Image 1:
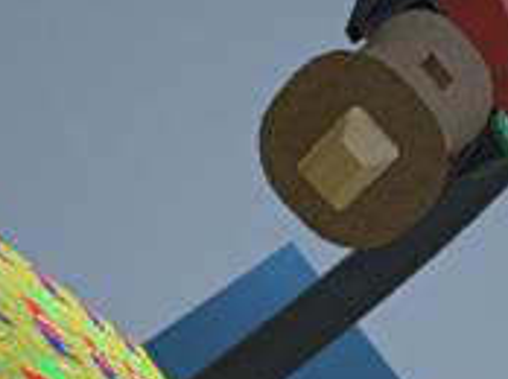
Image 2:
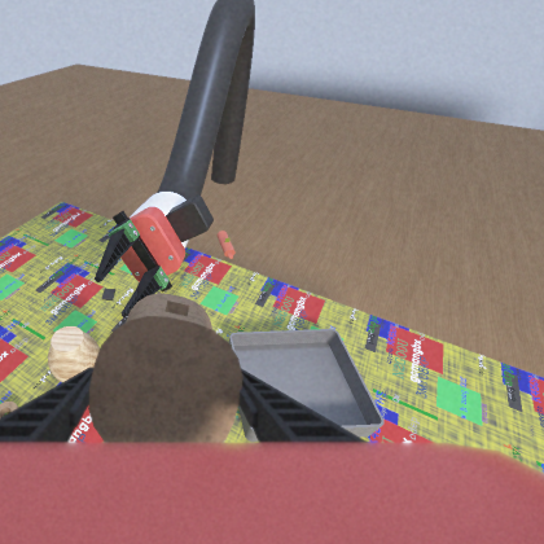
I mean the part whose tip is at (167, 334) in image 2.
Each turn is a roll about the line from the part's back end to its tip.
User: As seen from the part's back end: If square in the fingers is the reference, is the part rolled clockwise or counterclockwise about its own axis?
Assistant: clockwise
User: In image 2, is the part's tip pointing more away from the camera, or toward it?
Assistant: away
